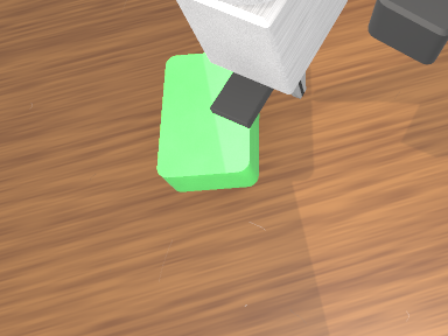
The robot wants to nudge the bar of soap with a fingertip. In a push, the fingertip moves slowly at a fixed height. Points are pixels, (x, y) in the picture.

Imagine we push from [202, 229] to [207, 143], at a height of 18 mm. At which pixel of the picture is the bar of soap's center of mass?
[211, 120]

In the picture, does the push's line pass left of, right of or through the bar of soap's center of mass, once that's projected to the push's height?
Through it

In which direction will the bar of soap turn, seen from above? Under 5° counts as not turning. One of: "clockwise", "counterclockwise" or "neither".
neither
